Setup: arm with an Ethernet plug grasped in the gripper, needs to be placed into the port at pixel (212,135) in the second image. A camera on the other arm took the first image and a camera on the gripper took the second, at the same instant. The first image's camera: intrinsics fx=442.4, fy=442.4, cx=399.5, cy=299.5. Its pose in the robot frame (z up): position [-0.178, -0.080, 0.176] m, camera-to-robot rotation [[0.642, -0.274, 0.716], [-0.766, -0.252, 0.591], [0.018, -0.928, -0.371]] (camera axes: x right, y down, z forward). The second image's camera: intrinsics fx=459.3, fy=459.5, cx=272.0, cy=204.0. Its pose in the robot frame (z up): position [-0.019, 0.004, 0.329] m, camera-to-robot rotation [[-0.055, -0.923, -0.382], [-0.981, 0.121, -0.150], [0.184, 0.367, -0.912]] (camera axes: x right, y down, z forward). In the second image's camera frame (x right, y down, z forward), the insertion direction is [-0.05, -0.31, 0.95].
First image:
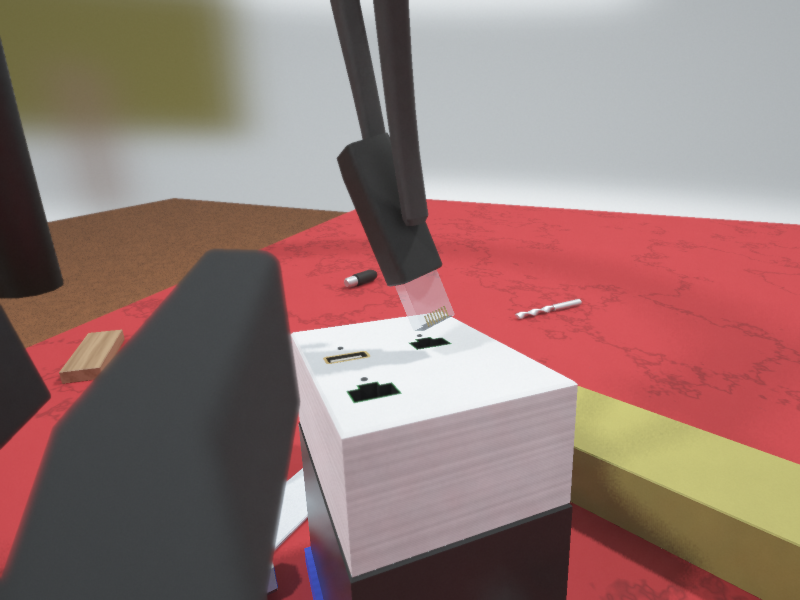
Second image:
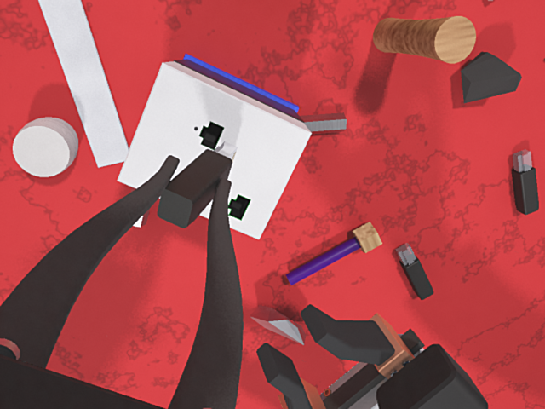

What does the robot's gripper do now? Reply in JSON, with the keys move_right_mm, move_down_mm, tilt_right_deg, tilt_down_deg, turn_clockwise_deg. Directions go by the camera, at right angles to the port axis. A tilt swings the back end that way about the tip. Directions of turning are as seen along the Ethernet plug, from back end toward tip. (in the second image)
{"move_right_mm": -7.9, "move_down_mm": -7.2, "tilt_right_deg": 19, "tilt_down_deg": -10, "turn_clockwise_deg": 6}
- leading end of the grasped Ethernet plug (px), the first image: (434, 323)
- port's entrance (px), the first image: (429, 343)
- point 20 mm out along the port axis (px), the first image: (428, 283)
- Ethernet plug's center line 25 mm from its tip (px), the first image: (402, 245)
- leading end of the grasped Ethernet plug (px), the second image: (228, 154)
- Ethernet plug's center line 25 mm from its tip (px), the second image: (207, 176)
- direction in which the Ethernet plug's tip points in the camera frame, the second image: [0.28, -0.45, 0.85]
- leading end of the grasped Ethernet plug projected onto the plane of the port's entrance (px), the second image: (229, 150)
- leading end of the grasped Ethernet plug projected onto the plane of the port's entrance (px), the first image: (434, 355)

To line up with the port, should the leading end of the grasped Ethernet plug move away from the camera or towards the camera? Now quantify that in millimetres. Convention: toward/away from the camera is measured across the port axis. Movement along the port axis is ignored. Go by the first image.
10.6 mm away

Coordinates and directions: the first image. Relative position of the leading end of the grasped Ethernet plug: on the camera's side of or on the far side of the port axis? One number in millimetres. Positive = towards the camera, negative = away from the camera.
+10.6
